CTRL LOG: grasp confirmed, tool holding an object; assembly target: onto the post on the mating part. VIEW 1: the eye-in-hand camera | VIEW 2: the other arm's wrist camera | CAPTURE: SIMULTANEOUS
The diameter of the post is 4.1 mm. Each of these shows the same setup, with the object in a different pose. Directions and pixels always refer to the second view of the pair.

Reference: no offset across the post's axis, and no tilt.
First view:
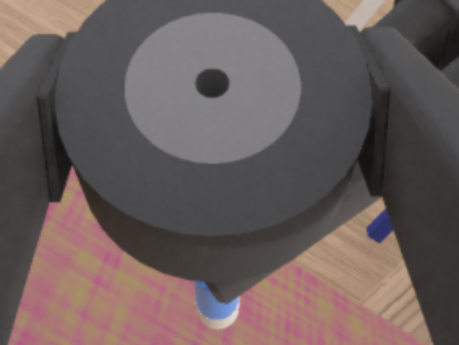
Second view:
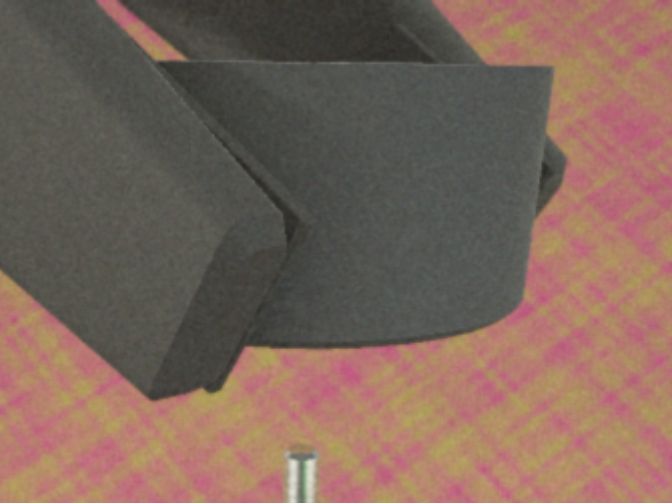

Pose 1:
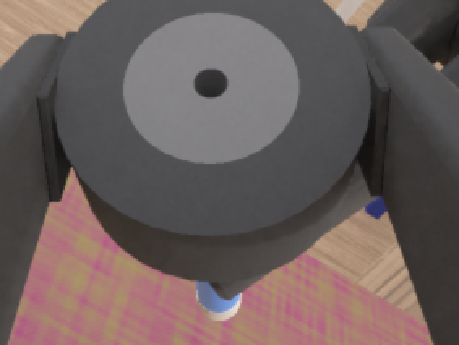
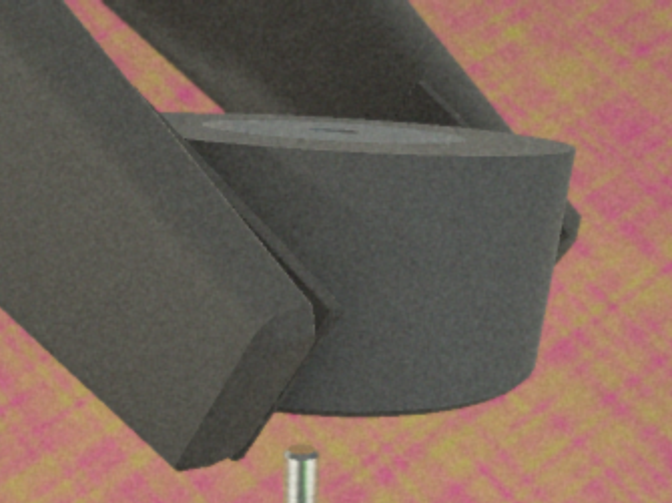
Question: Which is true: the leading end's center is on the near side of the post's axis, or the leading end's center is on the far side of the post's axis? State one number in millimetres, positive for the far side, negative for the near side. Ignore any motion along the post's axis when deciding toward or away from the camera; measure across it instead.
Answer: -0.9
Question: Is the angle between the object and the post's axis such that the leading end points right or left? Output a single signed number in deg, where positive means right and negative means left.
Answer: -2
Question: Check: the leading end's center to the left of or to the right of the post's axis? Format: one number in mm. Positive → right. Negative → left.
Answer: 1.8
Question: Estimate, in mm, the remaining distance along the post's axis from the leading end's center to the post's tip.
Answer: 11.3 mm

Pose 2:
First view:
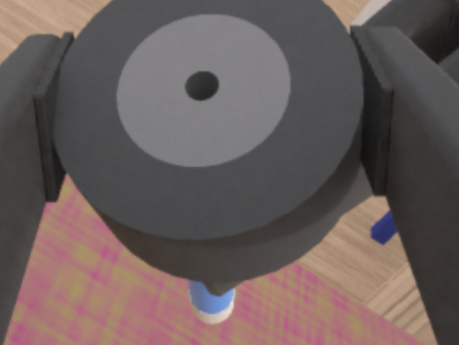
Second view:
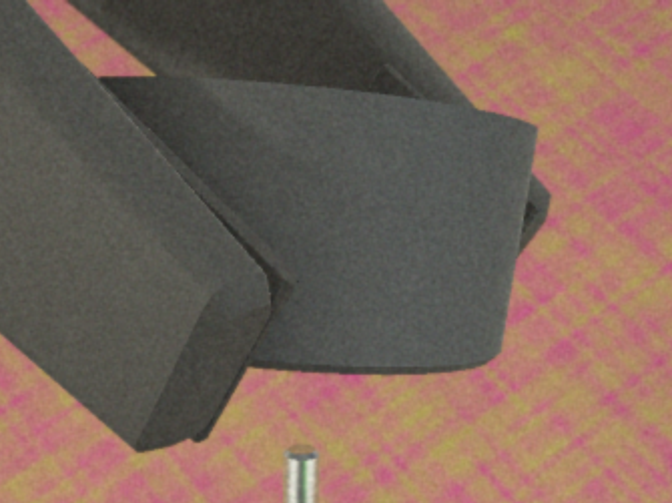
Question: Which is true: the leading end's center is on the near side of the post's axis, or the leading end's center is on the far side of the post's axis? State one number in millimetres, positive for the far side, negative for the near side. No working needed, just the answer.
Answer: -1.9
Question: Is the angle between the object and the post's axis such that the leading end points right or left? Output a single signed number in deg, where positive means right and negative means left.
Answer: -4
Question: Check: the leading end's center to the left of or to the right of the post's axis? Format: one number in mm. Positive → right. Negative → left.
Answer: -1.9
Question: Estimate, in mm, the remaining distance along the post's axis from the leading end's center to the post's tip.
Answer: 12.8 mm
